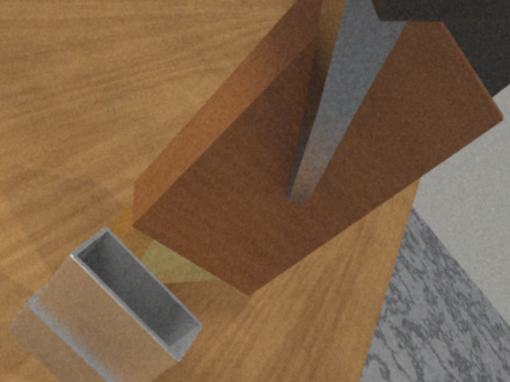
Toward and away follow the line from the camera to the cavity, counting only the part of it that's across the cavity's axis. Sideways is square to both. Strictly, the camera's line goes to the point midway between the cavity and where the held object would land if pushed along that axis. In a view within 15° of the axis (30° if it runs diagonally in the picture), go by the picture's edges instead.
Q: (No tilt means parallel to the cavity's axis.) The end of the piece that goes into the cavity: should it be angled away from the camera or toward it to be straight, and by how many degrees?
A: Away from the camera, 4°
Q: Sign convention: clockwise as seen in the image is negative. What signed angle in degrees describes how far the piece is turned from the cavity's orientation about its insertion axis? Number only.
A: 30
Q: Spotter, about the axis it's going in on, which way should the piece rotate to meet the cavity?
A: Clockwise
